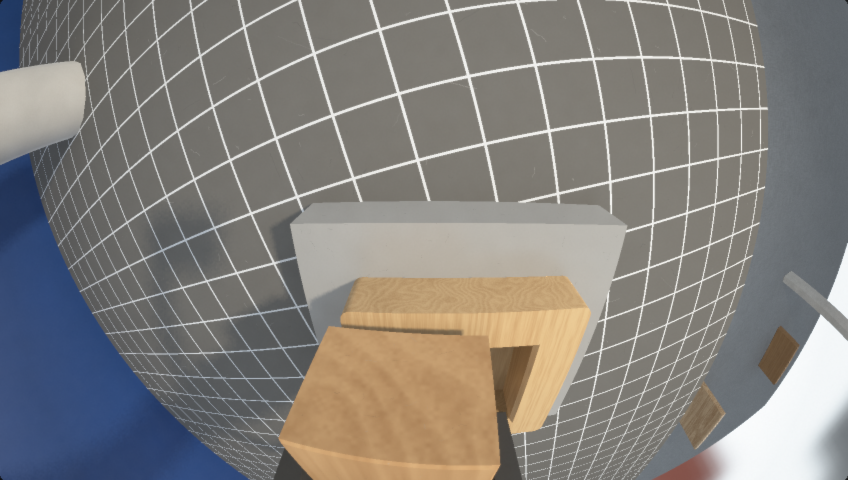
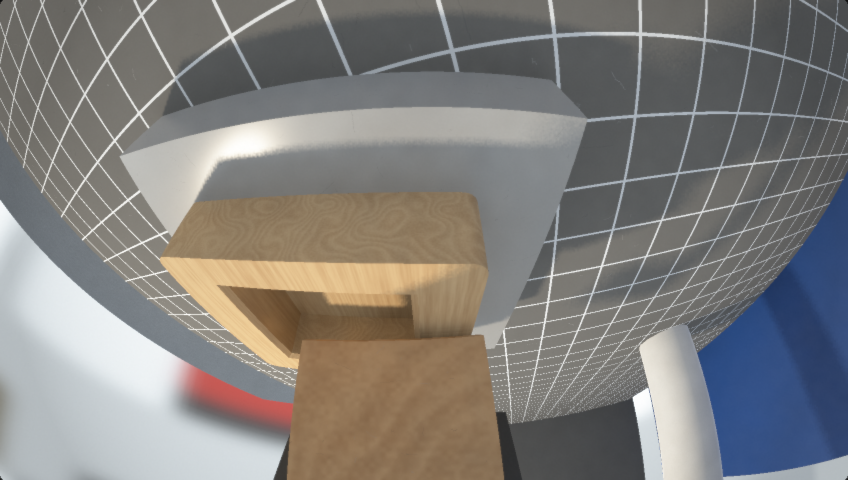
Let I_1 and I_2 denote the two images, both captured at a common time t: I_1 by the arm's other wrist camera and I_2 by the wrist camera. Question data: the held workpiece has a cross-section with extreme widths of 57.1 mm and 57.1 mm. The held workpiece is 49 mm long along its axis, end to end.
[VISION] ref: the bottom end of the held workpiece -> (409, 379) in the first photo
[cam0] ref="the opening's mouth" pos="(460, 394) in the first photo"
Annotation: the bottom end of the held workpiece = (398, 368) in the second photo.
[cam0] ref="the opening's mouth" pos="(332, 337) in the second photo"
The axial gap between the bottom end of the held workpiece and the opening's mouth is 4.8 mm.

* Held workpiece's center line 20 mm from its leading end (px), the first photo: (403, 420)
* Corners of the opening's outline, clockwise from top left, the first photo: (392, 351), (534, 348), (509, 421), (400, 424)
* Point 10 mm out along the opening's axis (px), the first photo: (461, 411)
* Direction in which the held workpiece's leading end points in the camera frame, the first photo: [0.08, -0.45, 0.89]
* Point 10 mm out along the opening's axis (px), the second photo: (328, 363)
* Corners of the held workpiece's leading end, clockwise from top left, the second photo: (306, 339), (480, 334), (463, 383), (346, 386)
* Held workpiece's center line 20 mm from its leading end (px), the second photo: (399, 418)
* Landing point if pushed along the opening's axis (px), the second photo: (399, 356)
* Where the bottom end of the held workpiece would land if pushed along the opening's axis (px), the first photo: (410, 371)

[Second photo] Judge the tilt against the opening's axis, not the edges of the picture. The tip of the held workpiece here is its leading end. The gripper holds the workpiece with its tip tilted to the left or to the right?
The tip is tilted to the left.

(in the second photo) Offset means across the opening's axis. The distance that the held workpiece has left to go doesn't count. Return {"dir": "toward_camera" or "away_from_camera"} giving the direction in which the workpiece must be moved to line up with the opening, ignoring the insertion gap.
{"dir": "toward_camera"}

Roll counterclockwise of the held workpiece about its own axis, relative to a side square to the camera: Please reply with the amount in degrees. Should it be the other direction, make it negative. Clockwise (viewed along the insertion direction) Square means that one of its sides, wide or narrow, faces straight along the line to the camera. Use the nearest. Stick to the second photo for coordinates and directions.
+5

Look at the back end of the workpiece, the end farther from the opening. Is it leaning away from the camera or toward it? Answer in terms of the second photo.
Toward it
